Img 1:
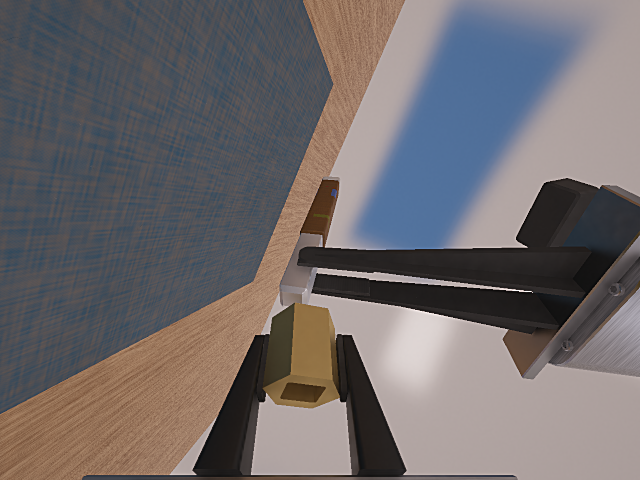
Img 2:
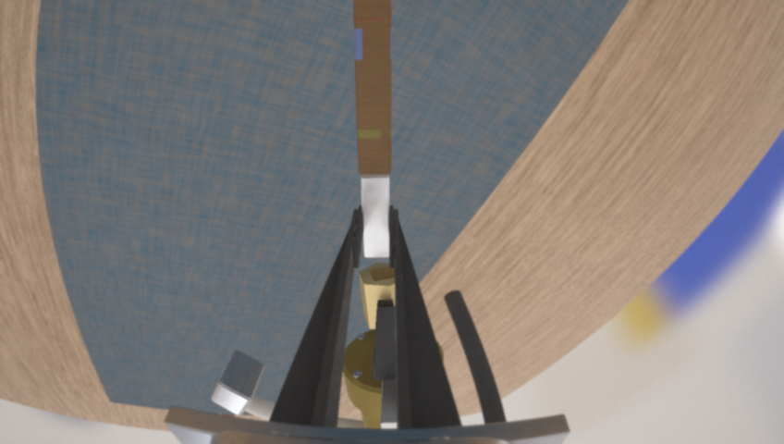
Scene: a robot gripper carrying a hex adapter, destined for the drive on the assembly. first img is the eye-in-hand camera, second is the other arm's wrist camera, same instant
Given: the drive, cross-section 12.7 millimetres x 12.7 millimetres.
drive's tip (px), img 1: (292, 300)
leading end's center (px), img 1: (304, 322)
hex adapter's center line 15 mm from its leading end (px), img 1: (303, 356)
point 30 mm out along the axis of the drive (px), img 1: (271, 362)
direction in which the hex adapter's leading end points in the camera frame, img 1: [0.00, -0.62, 0.79]
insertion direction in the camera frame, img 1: [0.19, -0.55, 0.81]
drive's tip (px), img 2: (377, 252)
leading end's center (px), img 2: (383, 273)
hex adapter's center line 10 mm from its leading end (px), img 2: (384, 289)
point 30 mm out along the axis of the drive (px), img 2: (378, 294)
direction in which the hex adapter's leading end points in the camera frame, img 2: [-0.07, -0.93, -0.36]
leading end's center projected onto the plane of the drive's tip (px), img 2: (383, 260)
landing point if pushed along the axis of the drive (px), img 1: (307, 307)

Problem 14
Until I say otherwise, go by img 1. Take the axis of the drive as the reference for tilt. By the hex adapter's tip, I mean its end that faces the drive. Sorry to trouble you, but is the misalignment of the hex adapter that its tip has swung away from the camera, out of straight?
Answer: No

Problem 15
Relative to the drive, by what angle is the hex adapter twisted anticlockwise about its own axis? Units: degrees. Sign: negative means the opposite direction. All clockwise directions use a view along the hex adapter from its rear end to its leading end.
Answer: -16

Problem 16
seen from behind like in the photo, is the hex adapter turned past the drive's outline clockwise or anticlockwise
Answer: clockwise

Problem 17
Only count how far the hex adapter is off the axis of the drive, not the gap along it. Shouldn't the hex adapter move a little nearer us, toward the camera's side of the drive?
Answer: Yes

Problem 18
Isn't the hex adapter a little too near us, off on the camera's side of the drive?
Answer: No

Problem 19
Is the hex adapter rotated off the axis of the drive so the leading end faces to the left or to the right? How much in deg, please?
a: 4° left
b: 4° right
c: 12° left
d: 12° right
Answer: c

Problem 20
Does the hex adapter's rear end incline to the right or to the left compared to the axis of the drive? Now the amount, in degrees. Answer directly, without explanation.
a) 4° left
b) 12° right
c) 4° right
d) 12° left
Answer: b

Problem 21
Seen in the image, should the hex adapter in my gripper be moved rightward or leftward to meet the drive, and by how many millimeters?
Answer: Leftward, 7.6 mm
